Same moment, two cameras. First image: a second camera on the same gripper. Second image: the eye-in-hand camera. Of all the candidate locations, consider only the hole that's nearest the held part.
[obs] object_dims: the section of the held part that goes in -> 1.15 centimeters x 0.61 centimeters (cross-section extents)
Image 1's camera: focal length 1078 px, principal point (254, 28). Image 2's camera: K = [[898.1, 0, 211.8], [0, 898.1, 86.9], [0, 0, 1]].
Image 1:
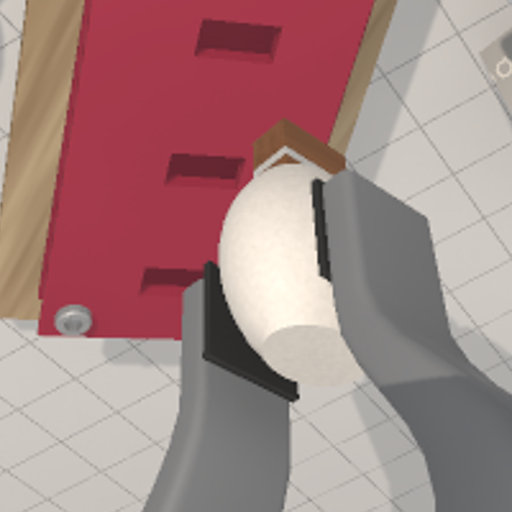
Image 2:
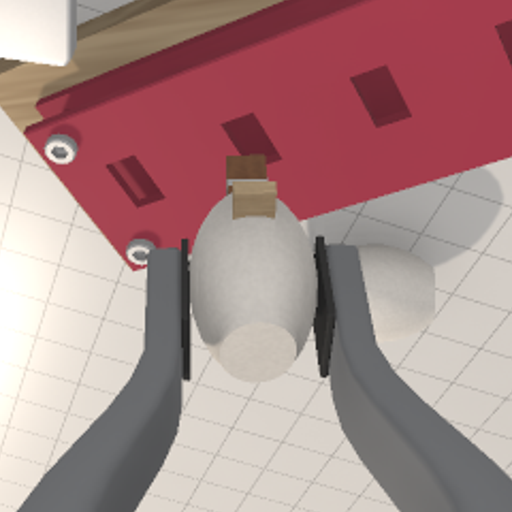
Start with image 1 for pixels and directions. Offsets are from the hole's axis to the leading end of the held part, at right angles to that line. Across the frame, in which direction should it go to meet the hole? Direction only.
left
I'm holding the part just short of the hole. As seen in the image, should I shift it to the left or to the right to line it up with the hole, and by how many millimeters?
To the left, 5 mm
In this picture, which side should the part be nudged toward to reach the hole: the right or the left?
It should be nudged toward the left.
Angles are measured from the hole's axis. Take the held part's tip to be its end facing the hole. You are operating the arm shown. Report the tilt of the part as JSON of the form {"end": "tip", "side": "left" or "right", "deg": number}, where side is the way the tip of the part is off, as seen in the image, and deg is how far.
{"end": "tip", "side": "right", "deg": 8}
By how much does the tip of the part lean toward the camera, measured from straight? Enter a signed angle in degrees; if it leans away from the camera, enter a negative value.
3°
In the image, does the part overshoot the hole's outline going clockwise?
Yes.
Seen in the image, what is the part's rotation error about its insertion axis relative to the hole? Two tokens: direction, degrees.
clockwise 29
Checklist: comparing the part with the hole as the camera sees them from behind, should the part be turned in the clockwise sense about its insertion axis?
No
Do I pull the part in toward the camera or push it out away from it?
Pull it in toward the camera, 6 mm.
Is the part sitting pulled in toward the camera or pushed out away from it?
Pushed out away from the camera, 6 mm.
